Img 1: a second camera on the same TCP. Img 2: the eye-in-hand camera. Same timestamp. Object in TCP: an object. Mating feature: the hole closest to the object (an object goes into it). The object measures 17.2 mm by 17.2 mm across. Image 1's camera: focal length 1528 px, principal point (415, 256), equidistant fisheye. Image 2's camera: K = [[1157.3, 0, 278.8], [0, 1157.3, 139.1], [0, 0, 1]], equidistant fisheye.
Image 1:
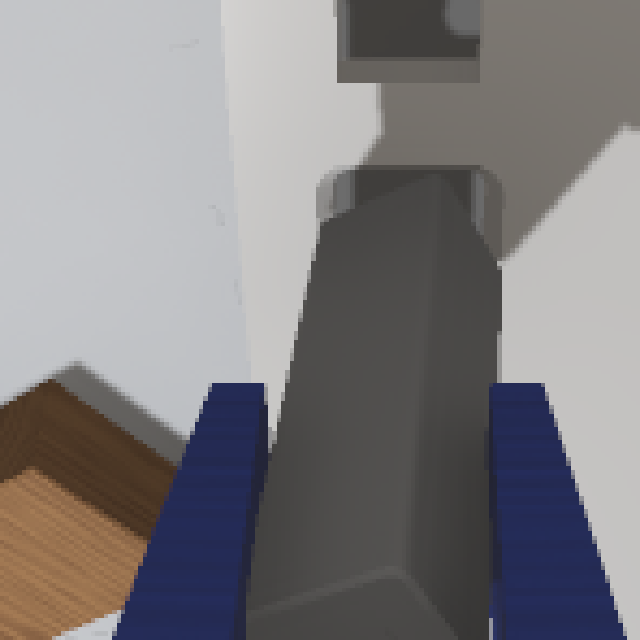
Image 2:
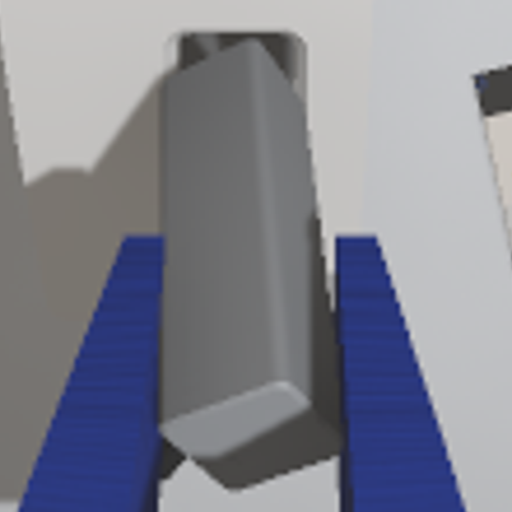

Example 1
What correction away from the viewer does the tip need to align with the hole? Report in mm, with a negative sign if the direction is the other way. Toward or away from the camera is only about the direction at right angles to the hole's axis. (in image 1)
0

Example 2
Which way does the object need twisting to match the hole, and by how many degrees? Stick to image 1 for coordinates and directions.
Clockwise, 28.6°

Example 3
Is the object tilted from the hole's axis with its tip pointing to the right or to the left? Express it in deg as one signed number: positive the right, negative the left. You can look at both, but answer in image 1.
3.9

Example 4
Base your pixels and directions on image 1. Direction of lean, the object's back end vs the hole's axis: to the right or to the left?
Left

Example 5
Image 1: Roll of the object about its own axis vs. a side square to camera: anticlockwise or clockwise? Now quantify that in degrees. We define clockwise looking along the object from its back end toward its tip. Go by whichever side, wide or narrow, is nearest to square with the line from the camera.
Anticlockwise, 34.4 degrees

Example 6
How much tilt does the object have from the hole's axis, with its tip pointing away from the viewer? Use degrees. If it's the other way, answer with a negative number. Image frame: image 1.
3.7

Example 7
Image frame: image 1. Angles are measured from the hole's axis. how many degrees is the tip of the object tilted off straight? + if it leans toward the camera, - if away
-3.7°

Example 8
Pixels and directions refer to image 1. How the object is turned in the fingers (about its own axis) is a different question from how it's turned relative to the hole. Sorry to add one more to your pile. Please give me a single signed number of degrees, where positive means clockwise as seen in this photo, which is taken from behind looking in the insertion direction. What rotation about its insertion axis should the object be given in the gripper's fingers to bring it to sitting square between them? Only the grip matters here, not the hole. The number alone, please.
28.4
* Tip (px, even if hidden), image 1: (411, 250)
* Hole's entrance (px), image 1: (409, 241)
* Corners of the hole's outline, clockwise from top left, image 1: (331, 178), (486, 178), (482, 299), (336, 299)
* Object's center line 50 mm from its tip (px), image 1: (375, 546)
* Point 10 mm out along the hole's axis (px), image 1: (409, 293)
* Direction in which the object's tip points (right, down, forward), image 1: [0.07, -0.56, 0.83]
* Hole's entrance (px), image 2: (236, 89)
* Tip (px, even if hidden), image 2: (234, 94)
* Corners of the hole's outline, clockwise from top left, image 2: (174, 40), (294, 40), (294, 136), (180, 136)
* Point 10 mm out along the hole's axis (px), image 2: (234, 128)
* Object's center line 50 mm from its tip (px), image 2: (249, 350)
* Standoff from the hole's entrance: 2 mm
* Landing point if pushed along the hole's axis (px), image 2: (234, 88)
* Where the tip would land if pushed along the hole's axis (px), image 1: (411, 242)

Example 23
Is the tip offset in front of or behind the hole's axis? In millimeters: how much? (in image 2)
0 mm
